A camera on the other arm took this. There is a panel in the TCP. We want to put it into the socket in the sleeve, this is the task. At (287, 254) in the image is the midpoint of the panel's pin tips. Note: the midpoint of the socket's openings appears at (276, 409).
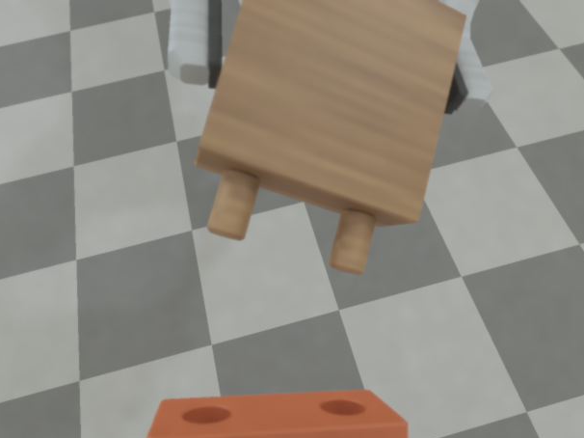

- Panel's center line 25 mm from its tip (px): (321, 126)
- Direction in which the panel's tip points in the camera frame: [-0.26, 0.96, -0.11]
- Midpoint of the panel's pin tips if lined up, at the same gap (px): (278, 254)
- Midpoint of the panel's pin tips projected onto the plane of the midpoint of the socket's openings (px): (285, 404)

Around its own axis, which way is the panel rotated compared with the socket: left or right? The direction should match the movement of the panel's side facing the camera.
Right

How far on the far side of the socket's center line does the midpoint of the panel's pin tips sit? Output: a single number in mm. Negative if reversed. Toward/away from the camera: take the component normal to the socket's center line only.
2

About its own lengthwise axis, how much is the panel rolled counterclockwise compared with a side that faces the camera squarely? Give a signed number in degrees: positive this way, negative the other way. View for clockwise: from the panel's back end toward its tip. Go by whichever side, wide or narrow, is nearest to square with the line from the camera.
15

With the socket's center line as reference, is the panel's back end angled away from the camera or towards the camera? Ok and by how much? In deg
3° away

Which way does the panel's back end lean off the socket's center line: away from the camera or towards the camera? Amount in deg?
3° away
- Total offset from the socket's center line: 3 mm
